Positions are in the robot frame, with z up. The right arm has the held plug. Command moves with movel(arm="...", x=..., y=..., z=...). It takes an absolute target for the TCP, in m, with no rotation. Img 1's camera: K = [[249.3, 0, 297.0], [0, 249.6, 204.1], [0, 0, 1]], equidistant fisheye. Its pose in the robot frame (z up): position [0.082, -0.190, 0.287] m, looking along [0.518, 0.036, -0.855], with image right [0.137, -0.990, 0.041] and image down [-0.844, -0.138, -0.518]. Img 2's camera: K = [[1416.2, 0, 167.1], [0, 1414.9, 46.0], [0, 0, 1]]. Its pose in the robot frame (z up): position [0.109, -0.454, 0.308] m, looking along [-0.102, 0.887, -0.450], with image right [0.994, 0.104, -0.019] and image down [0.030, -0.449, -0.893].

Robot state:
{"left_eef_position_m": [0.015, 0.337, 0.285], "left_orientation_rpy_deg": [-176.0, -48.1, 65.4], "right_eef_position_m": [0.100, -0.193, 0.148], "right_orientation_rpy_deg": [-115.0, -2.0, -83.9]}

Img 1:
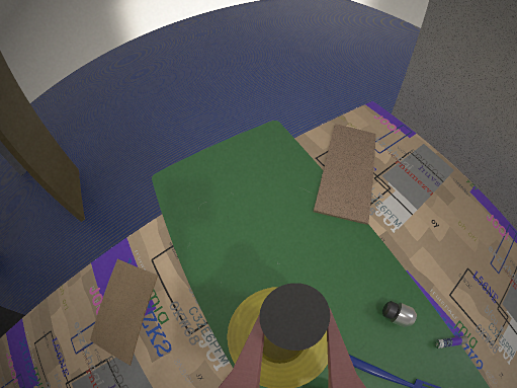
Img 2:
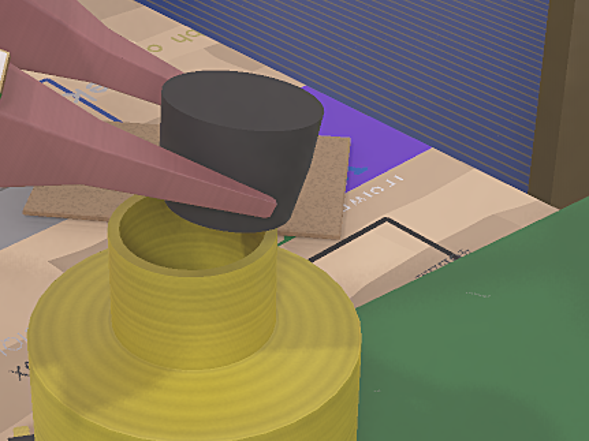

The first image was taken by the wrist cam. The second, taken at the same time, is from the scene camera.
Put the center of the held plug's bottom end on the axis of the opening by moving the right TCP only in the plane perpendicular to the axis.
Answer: movel(arm="right", x=0.091, y=-0.183, z=0.148)
